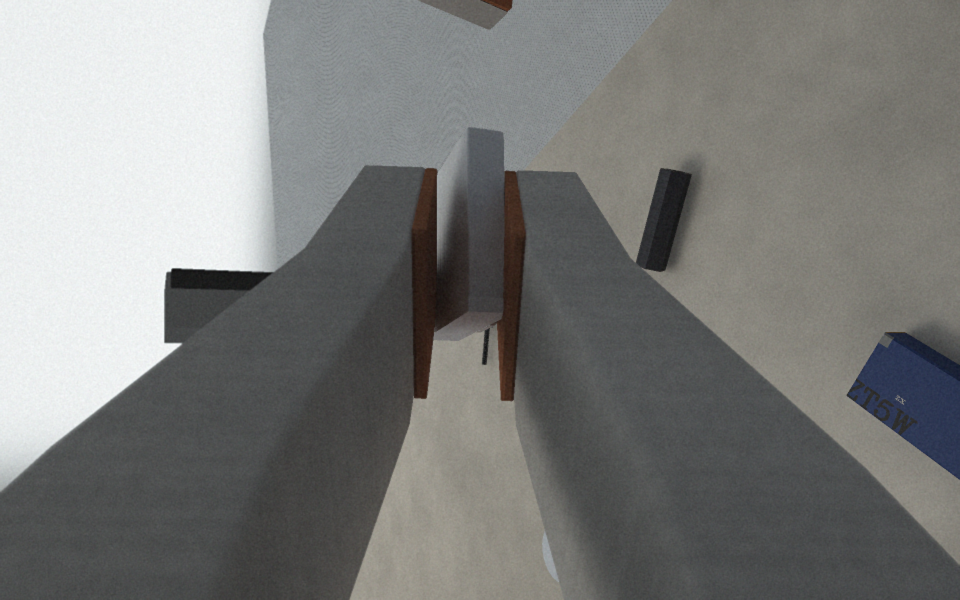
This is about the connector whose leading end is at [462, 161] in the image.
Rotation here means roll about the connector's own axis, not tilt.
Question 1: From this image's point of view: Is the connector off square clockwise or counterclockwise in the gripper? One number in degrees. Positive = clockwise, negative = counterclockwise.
16

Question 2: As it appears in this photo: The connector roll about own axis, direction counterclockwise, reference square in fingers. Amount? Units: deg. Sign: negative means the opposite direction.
-16

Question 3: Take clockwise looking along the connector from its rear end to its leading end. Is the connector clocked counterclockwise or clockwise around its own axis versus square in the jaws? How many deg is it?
Clockwise, 16 degrees
